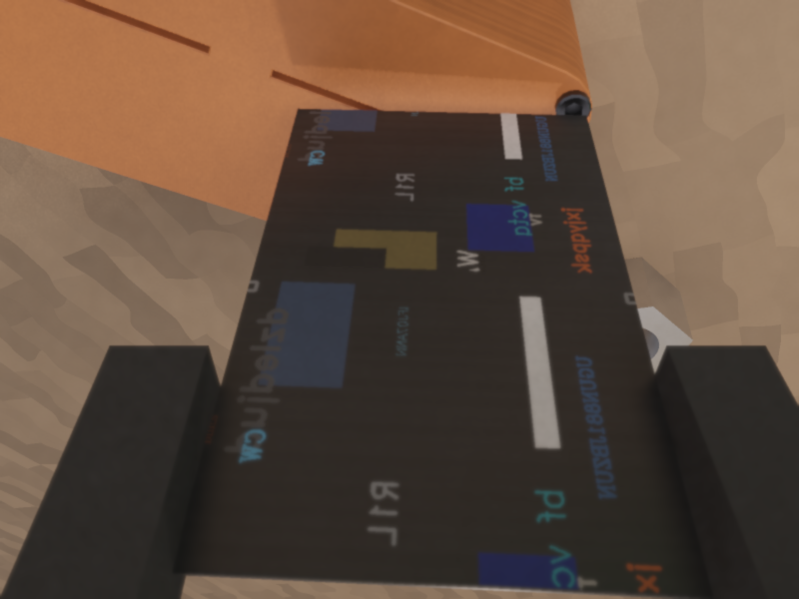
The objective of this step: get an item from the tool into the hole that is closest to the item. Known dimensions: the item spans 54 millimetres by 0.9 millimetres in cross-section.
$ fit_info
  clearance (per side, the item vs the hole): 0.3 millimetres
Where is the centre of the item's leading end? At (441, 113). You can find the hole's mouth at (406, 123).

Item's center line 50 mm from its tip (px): (439, 314)
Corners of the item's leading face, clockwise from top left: (305, 108), (579, 114), (578, 118), (305, 112)
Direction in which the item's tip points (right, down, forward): [0.05, -0.74, 0.67]
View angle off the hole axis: 35 degrees
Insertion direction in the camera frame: [0.07, -0.76, 0.65]
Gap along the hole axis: 4.0 mm
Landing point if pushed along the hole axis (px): (441, 101)

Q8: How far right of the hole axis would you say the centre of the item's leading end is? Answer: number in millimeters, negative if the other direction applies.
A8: 6.6

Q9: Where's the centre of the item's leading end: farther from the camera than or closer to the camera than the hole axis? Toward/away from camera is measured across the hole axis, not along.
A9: Closer

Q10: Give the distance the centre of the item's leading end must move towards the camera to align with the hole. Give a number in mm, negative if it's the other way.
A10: -5.7

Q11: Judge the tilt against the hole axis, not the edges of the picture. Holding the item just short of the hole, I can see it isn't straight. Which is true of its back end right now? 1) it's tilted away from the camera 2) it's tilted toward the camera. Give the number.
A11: 2

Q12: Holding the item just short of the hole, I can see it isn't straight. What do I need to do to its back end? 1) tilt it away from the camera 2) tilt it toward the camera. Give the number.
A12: 1

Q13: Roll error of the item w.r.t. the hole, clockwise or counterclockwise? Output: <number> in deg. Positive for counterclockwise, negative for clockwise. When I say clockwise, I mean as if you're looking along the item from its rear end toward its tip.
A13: 21
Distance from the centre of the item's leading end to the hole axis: 8.7 mm
